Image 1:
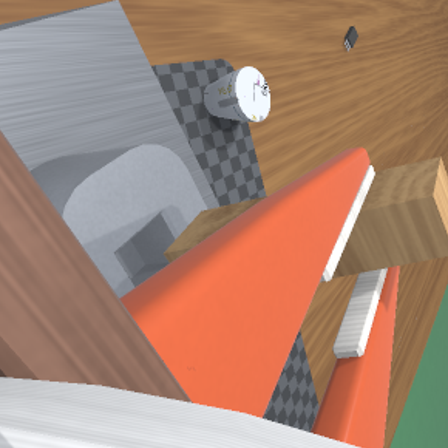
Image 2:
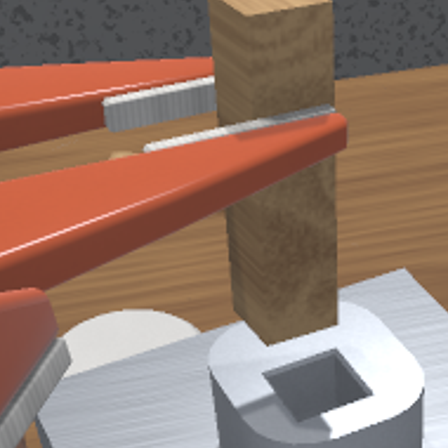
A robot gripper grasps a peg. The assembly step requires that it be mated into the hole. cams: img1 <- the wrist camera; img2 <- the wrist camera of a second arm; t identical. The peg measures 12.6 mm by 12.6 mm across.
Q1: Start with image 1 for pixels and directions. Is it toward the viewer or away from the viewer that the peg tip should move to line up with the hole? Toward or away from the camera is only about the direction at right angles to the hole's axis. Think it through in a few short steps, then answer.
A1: Image 1: leading end at [200, 256], hole at [156, 257]
Image 2: leading end at [285, 317], hole at [317, 383]
Let g be the gap along the axis, d the offset away from image 1's camera, and s the offset downward in image 1
s ≈ 0.7 mm
In image 1 it looks 7.1 mm out along the axis: 0.72 g + 0.69 d = 7.1
In image 2 it looks -4.6 mm across the axis (right is positive): 0.98 d - 0.21 s = -4.6
Solving: g = 14.2 mm, d = -4.5 mm
Final answer: Away

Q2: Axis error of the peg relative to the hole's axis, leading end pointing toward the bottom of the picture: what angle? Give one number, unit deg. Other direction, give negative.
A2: +5

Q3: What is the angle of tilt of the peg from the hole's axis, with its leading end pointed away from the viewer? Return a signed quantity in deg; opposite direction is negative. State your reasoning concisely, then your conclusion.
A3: If it were straight, the peg would be seen about 50° from end-on
It's seen about 50° from end-on
Its back end leans 50 - 50 = 0°
Final answer: 0
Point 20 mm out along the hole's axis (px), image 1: [242, 248]
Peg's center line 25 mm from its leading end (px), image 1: [317, 231]
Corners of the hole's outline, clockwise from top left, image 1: [118, 253], [163, 213], [189, 260], [149, 303]
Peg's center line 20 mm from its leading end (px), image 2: [279, 203]
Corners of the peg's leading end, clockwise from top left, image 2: [233, 309], [302, 290], [338, 325], [266, 346]
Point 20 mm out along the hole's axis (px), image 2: [312, 286]
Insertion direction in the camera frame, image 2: [0.02, 0.74, 0.67]
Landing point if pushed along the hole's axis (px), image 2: [290, 384]
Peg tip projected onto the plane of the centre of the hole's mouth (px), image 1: [138, 262]
